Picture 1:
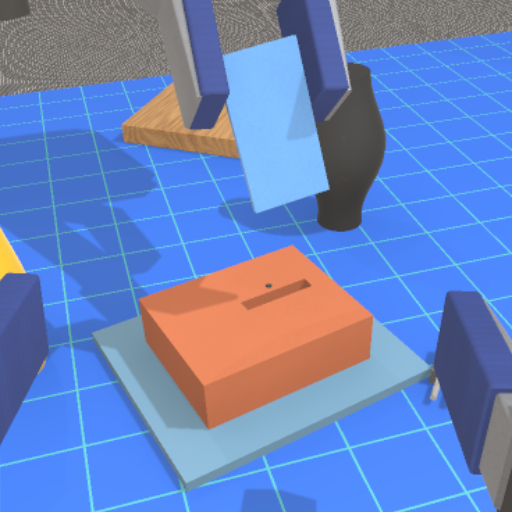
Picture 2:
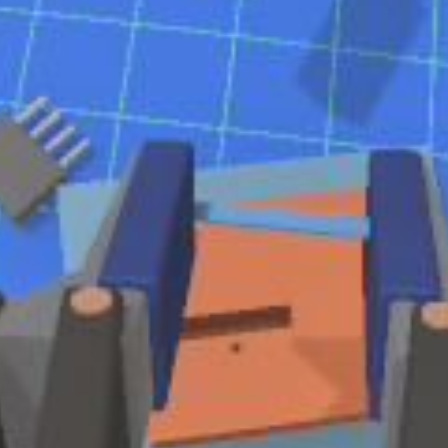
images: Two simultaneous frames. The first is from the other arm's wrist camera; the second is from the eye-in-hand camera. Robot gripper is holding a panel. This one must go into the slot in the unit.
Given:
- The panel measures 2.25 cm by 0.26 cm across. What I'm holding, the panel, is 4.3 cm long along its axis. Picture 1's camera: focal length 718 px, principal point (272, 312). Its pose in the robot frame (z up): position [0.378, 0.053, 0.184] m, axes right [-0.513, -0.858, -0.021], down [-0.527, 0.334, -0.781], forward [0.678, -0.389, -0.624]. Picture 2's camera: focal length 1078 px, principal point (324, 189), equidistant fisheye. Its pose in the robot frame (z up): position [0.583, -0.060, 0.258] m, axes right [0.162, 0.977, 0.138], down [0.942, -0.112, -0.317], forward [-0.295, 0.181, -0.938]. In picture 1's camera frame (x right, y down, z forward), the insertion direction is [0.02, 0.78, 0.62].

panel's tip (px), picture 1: (291, 200)
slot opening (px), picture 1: (276, 294)
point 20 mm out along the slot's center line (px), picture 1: (275, 243)
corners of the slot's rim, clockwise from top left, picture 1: (240, 302), (304, 278), (312, 285), (247, 310)
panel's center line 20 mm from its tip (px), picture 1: (275, 132)
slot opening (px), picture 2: (232, 323)
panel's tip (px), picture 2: (239, 219)
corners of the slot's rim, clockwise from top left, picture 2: (171, 319), (289, 304), (293, 326), (174, 341)
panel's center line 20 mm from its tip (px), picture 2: (261, 219)
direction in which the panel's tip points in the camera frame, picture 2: [-0.25, 0.02, 0.97]
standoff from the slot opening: 40.1 mm
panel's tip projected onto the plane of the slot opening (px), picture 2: (226, 275)
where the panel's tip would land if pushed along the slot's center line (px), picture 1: (292, 310)
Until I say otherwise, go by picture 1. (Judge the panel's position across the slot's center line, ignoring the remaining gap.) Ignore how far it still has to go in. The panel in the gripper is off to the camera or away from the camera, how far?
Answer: To the camera, 8.8 mm.
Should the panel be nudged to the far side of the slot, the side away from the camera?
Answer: Yes
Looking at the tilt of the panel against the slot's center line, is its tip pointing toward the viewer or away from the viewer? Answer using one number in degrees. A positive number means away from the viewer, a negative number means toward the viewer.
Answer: -13
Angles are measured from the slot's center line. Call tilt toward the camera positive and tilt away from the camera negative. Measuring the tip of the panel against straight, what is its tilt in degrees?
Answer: +13°
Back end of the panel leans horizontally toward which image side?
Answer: Left
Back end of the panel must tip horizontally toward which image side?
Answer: Right
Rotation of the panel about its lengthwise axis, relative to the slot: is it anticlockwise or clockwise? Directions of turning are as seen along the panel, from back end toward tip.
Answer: clockwise
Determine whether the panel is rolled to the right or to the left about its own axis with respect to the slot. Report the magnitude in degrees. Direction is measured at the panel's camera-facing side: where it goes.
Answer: 12° left
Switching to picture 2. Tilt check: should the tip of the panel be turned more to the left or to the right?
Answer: right
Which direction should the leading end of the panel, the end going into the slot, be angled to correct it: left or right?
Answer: right
